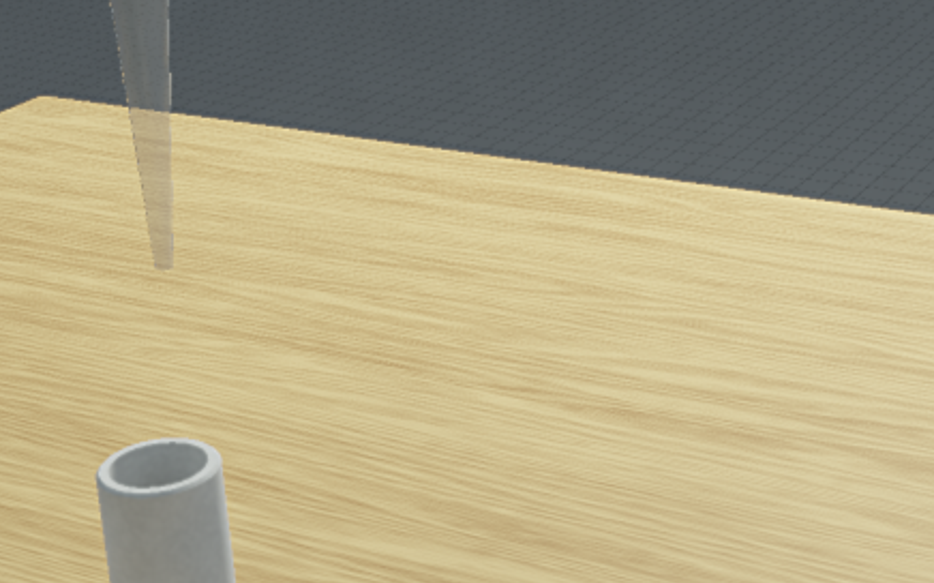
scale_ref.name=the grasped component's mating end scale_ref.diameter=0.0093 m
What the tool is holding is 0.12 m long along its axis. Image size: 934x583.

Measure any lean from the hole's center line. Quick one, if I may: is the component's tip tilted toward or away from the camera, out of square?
Toward
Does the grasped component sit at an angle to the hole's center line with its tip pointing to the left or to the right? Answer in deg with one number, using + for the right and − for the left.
-2
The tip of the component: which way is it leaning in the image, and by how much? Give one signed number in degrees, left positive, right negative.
2°
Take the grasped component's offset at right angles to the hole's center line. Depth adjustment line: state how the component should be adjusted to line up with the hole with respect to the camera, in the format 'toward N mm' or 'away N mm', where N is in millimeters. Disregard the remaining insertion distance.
away 8.2 mm
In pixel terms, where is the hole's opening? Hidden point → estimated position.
(158, 464)
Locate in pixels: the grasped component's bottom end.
(164, 267)
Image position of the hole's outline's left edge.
(108, 472)
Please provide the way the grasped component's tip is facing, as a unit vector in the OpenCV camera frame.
[0.04, 0.97, 0.25]
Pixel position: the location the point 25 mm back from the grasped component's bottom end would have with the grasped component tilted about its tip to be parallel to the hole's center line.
(135, 32)
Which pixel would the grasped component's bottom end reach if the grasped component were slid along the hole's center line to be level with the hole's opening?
(192, 494)
